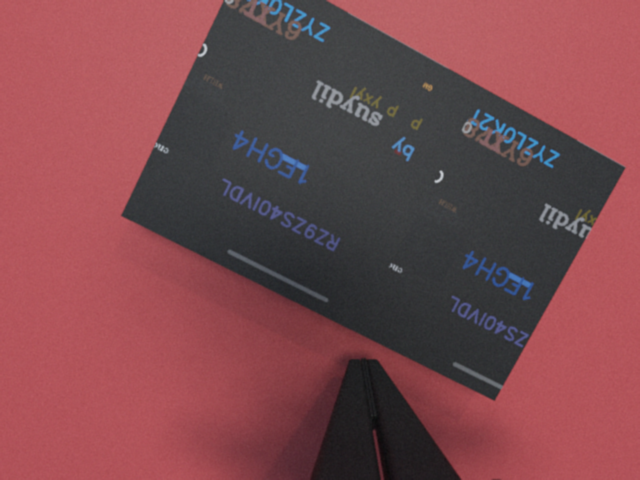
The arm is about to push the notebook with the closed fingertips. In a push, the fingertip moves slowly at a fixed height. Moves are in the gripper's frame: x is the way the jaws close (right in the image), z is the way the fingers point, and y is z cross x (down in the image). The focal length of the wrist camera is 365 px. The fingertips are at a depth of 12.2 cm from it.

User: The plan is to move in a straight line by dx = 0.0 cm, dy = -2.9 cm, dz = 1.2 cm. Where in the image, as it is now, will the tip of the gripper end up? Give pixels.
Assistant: [364, 271]

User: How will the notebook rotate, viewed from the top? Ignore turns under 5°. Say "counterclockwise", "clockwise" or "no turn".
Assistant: no turn
